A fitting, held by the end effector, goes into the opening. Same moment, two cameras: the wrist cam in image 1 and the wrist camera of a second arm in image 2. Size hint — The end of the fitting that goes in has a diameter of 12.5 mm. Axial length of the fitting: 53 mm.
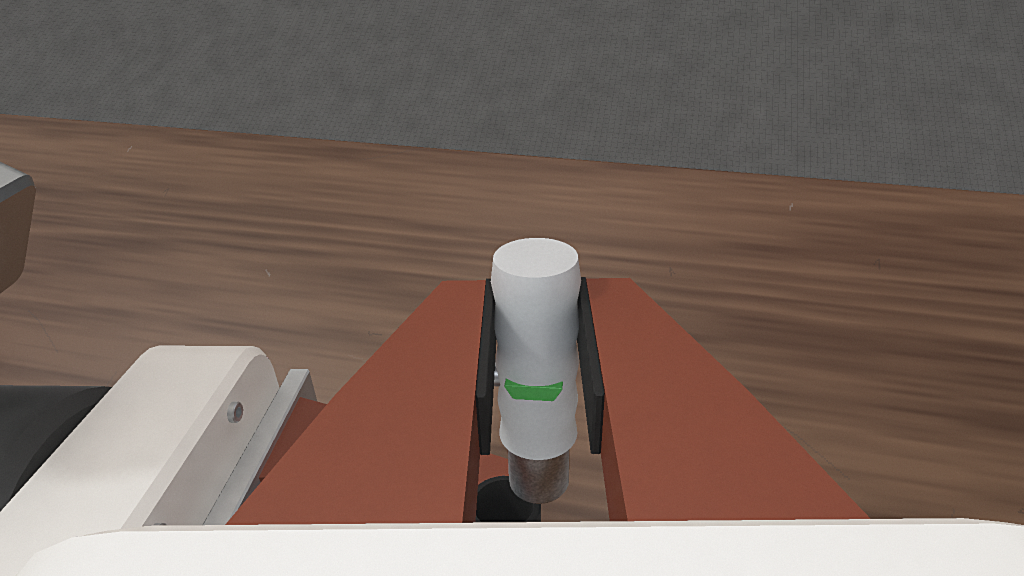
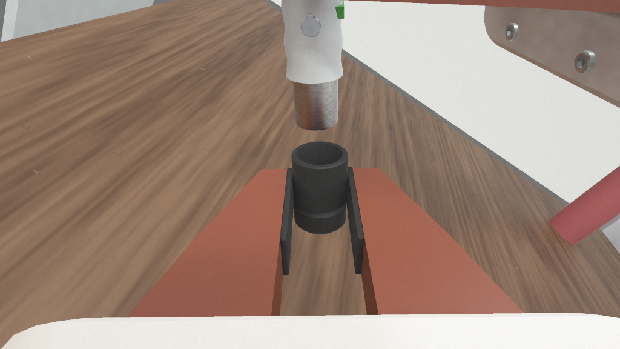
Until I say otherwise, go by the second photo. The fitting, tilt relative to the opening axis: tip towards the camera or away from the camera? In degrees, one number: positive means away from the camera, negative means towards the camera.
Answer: 0
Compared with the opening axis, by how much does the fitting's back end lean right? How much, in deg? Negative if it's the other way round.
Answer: -1
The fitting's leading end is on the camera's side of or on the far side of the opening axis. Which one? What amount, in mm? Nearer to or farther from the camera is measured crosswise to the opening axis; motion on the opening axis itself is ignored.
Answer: far side, 7.6 mm
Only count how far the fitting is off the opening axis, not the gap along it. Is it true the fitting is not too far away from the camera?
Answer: No
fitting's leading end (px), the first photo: x=539, y=481
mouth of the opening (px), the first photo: x=503, y=503
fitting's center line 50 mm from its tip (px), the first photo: x=535, y=271
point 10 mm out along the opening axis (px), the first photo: x=501, y=470
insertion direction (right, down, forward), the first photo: [0.02, 0.85, 0.53]
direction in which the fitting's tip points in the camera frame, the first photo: [0.03, 0.86, 0.50]
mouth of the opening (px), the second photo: x=319, y=153
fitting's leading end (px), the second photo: x=316, y=121
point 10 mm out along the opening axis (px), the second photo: x=319, y=120
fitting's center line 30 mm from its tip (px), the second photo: x=312, y=10
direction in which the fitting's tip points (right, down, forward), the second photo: [0.04, 0.85, 0.52]
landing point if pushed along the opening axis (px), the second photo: x=316, y=141
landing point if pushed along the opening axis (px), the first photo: x=539, y=501
